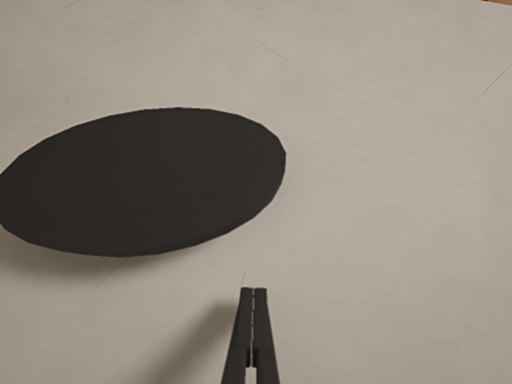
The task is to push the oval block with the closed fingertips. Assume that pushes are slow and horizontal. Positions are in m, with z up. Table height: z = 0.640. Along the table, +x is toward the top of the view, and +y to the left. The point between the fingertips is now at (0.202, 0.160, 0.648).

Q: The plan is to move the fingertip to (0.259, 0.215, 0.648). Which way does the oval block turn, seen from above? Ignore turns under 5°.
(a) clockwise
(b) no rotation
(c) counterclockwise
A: b
